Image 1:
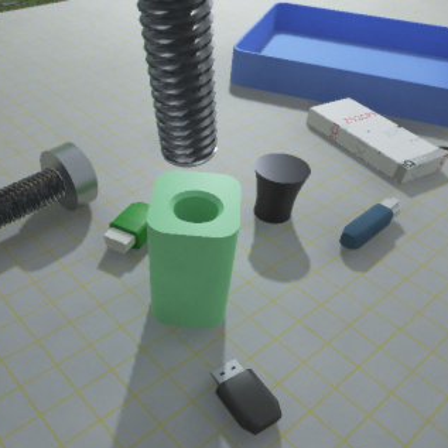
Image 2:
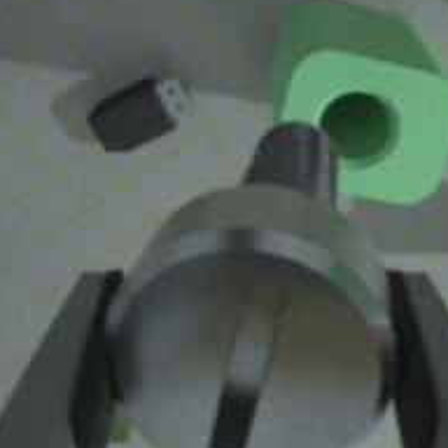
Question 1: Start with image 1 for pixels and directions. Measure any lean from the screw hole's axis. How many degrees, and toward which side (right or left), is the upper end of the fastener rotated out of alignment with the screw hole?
7° to the left

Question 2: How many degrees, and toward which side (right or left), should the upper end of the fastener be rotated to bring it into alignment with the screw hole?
7° to the right

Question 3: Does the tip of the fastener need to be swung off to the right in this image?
No.

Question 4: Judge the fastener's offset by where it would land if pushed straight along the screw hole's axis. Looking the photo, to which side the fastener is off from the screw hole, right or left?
Left

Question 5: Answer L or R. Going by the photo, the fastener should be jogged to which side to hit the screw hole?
R

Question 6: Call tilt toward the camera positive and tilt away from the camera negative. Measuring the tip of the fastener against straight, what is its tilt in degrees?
-8°

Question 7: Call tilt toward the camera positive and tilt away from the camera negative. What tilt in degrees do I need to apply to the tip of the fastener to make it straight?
+8°

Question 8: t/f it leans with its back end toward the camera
true

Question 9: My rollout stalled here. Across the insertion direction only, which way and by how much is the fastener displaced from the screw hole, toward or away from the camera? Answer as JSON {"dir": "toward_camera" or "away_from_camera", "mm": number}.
{"dir": "toward_camera", "mm": 18.9}

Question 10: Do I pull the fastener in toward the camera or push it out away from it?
Push it out away from the camera, 18.9 mm.
